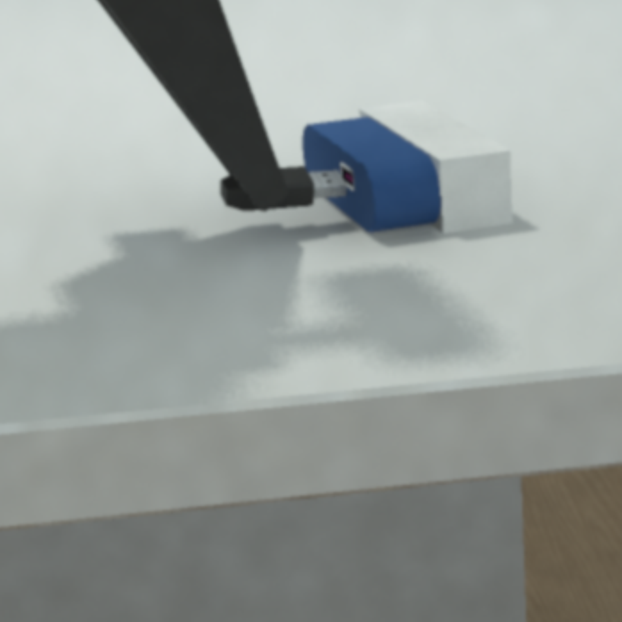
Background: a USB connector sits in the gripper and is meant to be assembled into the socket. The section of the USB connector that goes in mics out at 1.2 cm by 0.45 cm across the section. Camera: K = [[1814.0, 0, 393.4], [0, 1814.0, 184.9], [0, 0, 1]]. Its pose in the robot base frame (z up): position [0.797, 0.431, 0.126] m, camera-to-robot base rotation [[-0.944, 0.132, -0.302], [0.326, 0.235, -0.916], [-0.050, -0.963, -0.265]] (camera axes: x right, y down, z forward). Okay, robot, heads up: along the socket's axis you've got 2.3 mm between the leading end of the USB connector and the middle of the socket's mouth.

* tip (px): (342, 183)
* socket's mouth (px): (347, 176)
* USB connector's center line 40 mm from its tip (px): (229, 192)
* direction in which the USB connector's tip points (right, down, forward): [0.95, -0.08, 0.29]
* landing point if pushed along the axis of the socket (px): (348, 182)
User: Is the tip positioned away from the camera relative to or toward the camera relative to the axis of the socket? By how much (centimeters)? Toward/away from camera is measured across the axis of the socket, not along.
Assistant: Hard to tell from this view: probably between 0.80 cm toward and 0.20 cm away. I'd look again from closer, or from another side.
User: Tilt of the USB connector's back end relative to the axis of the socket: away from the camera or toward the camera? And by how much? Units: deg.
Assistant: away, 1°
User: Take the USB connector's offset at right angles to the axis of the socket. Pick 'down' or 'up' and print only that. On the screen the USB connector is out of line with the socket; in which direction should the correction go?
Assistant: up
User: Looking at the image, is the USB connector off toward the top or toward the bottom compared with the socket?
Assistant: It's off toward the bottom of the image.
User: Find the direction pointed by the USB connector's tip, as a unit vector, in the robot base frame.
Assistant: [-1.00, 0.03, -0.05]
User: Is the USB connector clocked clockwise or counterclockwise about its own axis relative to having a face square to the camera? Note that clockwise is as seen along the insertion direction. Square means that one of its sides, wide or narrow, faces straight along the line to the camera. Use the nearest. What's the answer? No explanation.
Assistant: clockwise
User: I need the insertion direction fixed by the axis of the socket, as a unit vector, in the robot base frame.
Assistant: [-1.00, 0.00, 0.00]
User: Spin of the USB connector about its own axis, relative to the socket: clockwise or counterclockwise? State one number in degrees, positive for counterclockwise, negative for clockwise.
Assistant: -11
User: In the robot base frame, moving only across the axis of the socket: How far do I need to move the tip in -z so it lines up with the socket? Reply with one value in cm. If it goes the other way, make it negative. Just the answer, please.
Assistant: -0.19
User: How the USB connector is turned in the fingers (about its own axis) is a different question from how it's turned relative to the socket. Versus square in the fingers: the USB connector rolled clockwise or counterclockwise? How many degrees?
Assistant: clockwise, 11°
